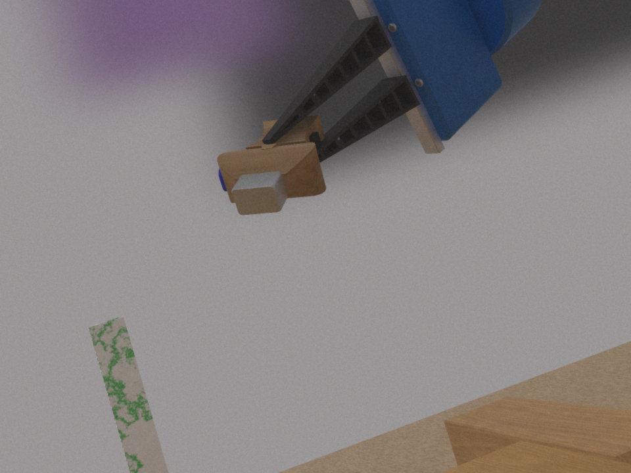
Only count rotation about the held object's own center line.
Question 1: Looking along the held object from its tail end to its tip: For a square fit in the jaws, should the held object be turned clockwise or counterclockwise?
Clockwise
